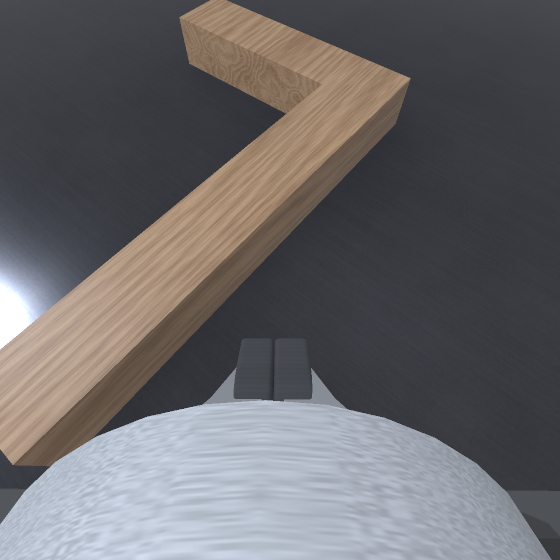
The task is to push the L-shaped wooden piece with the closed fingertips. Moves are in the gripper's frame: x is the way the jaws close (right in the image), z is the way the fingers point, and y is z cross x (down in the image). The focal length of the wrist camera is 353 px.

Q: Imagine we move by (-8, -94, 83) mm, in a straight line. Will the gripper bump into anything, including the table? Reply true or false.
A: true

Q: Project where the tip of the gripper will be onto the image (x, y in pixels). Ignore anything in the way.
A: (255, 27)
